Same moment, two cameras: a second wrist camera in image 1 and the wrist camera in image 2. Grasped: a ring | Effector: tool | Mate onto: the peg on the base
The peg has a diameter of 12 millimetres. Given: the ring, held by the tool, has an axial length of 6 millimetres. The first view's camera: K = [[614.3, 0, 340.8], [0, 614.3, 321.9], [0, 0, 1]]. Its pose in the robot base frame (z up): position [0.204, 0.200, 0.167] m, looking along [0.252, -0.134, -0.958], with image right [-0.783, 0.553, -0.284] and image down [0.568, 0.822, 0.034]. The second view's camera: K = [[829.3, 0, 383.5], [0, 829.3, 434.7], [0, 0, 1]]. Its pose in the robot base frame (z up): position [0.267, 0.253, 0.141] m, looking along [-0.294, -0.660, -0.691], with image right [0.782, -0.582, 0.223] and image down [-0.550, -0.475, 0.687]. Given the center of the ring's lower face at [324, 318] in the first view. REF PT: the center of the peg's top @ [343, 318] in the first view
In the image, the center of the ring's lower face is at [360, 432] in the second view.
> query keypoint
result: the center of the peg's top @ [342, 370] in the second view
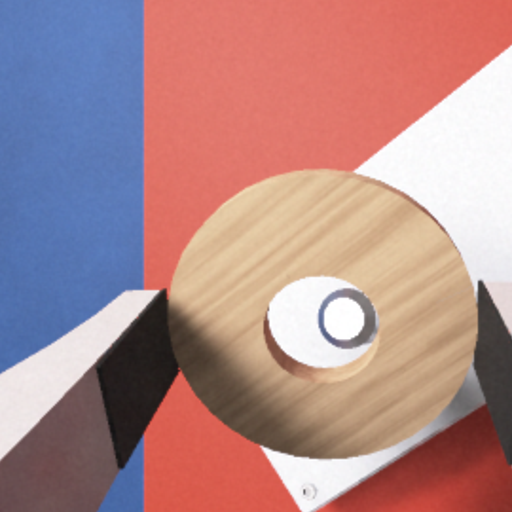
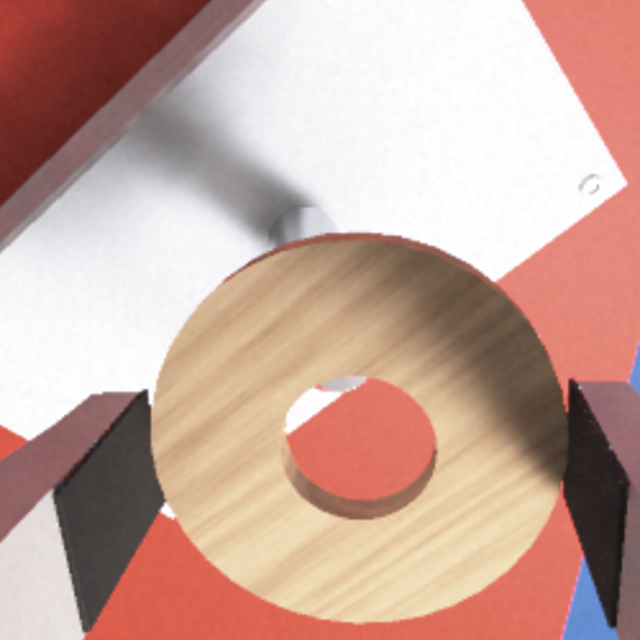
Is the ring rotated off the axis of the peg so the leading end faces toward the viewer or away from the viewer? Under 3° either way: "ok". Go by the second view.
Away
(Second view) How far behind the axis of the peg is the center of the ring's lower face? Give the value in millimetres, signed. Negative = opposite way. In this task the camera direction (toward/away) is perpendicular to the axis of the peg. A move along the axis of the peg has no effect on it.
0.5
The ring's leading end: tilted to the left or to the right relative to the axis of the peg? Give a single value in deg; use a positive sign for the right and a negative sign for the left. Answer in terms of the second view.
10
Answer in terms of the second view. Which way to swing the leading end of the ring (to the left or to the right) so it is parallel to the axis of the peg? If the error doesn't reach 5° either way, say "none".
Left
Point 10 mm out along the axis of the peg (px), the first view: [327, 320]
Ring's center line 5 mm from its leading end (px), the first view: [322, 329]
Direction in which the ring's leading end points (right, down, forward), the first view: [0.03, -0.40, 0.92]
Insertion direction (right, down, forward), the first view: [0.28, -0.03, 0.96]
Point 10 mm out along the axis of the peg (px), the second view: [357, 418]
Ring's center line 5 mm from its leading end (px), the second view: [358, 448]
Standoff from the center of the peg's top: 12.1 mm
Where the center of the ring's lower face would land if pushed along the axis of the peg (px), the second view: [343, 372]
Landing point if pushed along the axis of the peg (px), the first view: [343, 316]
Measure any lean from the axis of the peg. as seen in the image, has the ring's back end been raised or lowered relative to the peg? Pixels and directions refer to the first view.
it's been lowered.
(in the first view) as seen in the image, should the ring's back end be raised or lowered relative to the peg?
it should be raised.
